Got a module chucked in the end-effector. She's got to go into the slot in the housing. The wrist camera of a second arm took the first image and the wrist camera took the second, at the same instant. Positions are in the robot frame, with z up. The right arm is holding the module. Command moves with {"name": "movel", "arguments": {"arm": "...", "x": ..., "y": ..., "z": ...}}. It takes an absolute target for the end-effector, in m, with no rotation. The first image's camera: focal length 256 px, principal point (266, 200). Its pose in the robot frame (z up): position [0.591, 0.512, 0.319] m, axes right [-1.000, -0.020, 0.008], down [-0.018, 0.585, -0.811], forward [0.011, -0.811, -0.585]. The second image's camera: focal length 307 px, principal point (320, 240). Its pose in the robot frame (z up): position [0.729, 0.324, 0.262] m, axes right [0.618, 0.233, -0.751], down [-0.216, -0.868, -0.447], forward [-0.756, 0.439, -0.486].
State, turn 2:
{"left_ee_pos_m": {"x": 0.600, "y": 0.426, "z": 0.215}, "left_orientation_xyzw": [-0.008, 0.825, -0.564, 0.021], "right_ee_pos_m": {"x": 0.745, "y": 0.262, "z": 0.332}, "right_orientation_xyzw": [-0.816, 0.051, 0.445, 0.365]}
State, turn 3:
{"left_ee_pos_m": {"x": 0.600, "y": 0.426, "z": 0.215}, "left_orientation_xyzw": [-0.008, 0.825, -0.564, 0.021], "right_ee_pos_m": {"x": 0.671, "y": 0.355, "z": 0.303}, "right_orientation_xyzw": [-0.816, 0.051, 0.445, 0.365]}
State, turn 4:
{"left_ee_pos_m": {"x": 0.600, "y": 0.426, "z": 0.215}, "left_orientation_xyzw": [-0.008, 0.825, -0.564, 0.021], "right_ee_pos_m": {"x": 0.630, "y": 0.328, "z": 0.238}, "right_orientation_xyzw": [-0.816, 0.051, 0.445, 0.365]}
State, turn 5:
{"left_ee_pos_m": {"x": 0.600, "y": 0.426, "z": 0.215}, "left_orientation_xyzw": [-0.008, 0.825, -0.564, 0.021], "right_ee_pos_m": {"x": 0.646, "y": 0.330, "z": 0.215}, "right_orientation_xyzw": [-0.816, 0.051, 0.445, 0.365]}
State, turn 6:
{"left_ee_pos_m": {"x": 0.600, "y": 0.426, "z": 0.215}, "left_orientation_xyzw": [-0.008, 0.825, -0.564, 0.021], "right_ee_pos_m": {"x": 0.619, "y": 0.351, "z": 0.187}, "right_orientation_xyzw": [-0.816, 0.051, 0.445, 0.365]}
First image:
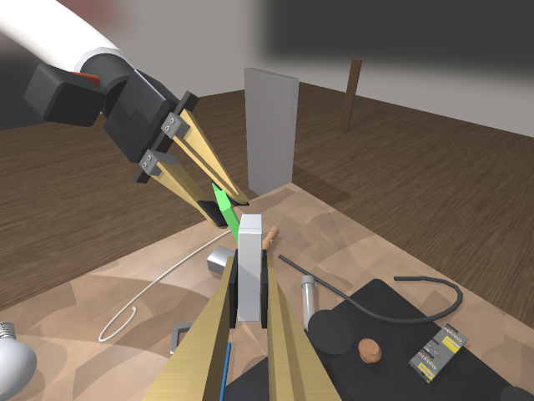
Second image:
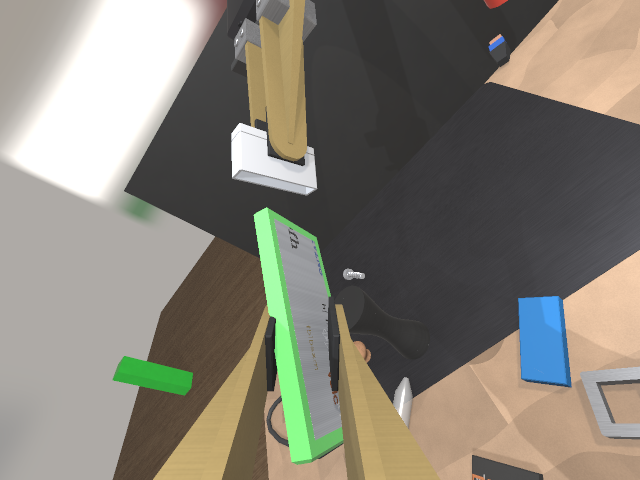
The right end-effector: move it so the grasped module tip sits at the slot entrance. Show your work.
Now at {"x": 0.619, "y": 0.351, "z": 0.187}
Move by {"x": -0.009, "y": 0.023, "z": 0.009}
x: 0.619 - 0.009 = 0.610
y: 0.351 + 0.023 = 0.374
z: 0.187 + 0.009 = 0.196
=> {"name": "movel", "arguments": {"arm": "right", "x": 0.610, "y": 0.374, "z": 0.196}}
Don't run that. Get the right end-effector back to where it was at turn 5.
{"name": "movel", "arguments": {"arm": "right", "x": 0.646, "y": 0.330, "z": 0.215}}
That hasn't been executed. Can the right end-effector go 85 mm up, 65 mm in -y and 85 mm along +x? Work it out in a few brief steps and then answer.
Now at {"x": 0.619, "y": 0.351, "z": 0.187}
Move by {"x": 0.085, "y": -0.065, "z": 0.085}
x: 0.619 + 0.085 = 0.704
y: 0.351 - 0.065 = 0.286
z: 0.187 + 0.085 = 0.272
=> {"name": "movel", "arguments": {"arm": "right", "x": 0.704, "y": 0.286, "z": 0.272}}
